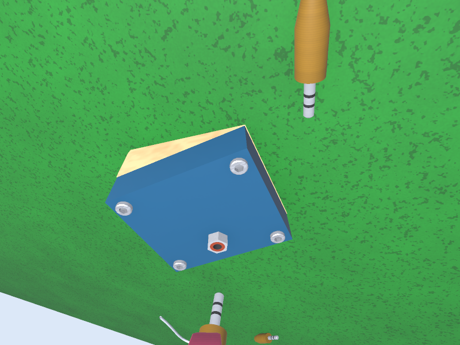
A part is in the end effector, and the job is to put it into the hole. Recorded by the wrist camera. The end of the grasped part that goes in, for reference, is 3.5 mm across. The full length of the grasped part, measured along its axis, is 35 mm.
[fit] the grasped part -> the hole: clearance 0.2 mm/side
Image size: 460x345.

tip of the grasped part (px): [219, 294]
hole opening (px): [217, 246]
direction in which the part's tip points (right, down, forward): [0.11, -0.51, 0.85]
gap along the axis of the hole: 23.6 mm
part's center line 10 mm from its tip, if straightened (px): [218, 322]
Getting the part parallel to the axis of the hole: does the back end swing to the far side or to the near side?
far side
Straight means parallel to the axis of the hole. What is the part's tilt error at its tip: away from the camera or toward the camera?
The tip is off by 7° away from the camera.
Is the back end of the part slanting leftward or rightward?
It slants leftward.
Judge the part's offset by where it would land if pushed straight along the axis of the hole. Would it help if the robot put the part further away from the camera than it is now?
Yes
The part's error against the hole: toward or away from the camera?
Toward
